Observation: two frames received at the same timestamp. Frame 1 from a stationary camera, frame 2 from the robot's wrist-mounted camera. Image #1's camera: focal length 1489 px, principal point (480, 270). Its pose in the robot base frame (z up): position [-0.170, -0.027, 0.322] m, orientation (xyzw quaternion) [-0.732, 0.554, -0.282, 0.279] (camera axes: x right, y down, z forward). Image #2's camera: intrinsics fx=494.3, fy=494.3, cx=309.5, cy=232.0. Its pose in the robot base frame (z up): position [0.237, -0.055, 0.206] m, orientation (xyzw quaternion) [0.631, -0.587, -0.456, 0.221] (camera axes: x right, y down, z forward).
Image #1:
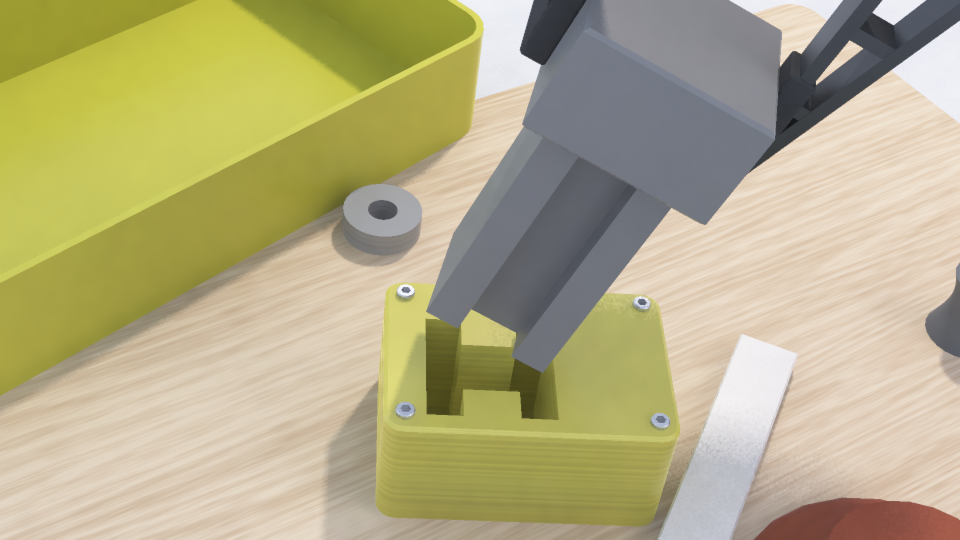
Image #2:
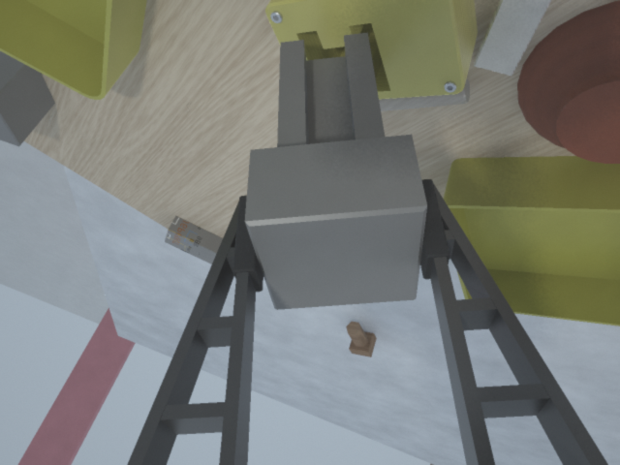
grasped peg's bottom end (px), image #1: (496, 301)
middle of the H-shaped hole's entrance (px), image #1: (490, 367)
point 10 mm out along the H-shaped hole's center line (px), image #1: (494, 341)
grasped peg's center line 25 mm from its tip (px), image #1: (542, 236)
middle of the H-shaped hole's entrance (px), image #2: (344, 62)
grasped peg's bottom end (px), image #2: (327, 75)
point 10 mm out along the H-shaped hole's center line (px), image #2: (337, 78)
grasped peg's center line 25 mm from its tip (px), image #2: (330, 114)
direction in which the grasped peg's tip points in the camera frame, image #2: [-0.02, -0.79, 0.61]
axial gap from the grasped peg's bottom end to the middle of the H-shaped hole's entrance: 17.3 mm
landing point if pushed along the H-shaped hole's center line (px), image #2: (339, 48)
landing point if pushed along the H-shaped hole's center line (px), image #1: (489, 347)
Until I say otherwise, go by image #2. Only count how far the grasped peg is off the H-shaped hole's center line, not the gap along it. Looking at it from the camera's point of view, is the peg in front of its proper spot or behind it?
front
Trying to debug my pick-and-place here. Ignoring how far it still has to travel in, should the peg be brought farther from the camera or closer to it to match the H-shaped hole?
Farther
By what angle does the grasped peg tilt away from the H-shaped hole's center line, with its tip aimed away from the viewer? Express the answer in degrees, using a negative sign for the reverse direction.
13
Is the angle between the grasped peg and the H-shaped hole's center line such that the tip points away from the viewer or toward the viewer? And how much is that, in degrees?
away, 13 deg
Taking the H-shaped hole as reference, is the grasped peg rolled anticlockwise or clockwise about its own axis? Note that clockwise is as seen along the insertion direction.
clockwise
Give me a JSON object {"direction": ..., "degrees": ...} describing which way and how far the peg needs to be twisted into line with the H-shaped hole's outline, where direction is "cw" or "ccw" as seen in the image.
{"direction": "ccw", "degrees": 14}
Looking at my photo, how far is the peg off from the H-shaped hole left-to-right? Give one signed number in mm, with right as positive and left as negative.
-4.5 mm
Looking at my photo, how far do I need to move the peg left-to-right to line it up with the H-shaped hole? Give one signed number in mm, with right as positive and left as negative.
+4.5 mm
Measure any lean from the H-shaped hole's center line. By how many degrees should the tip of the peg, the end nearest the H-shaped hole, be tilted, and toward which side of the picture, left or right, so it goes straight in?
17° to the right
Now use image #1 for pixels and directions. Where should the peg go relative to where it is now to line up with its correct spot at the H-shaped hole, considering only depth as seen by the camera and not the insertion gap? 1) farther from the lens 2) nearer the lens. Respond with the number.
2
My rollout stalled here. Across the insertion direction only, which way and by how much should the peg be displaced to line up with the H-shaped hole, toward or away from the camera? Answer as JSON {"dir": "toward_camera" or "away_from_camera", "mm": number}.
{"dir": "toward_camera", "mm": 7.4}
